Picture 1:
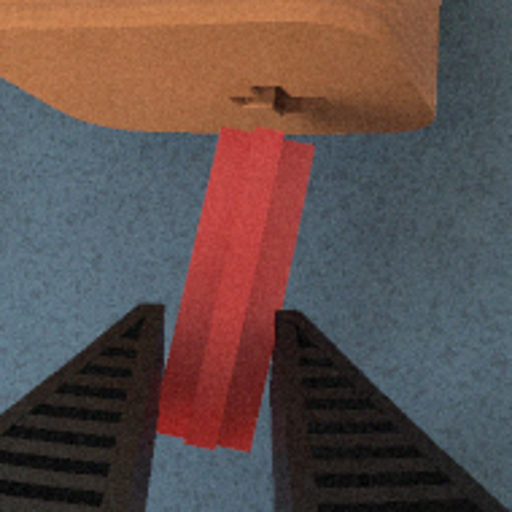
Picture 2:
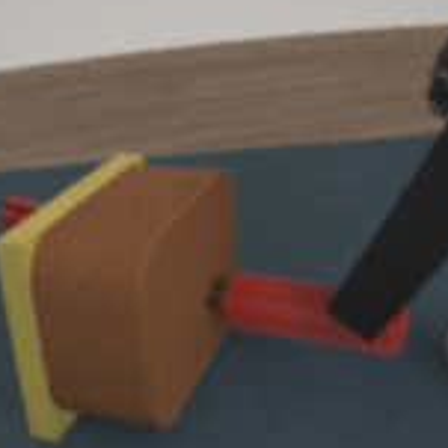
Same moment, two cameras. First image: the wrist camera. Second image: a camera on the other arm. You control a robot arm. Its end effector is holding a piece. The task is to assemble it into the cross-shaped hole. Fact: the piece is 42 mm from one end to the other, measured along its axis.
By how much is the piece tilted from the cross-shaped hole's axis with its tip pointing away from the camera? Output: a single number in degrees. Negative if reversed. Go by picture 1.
-2
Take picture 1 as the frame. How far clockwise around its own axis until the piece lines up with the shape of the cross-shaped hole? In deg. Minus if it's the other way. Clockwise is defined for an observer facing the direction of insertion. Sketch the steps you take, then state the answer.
Across its tip, its midline runs from (221, 128) to (313, 147)
Matched to the cross-shaped hole, that would run from (225, 133) to (311, 143)
So it's rolled about 24° clockwise
=> -24
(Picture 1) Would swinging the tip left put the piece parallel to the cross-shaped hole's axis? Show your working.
Tip at (267, 138)
30 mm back along its center line: (220, 354)
If it were straight, that would be at (240, 358)
The difference has a component of 20.4 px left
At about 7.82 px/mm, that's 20.4 / 7.82 = 2.6 mm
Its rear end leans asin(2.6 / 30) = 5° that way, so its tip points right
=> Yes
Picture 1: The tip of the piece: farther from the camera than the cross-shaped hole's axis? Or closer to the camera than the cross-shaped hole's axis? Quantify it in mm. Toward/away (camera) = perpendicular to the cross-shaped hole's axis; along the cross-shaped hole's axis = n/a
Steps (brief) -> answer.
Picture 1: tip at (267, 138), cross-shaped hole at (281, 102)
Picture 2: tip at (232, 299), cross-shaped hole at (213, 295)
Let g be the gap along the axis, d the offset away from picture 1's camera, and s the offset to the right in picture 1
s ≈ -1.3 mm
In picture 1 it looks 5.1 mm out along the axis: 0.96 g + 0.29 d = 5.1
In picture 2 it looks 0.4 mm across the axis (down is positive): 0.99 d - 0.1 s = 0.4
Solving: g = 5.2 mm, d = 0.3 mm
=> 0.3 mm farther
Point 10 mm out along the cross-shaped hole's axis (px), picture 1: (273, 173)
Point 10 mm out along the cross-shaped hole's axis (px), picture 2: (253, 299)
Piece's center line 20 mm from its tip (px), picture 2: (311, 311)
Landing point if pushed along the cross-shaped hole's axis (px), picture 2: (212, 296)
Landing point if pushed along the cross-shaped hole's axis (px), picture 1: (272, 102)
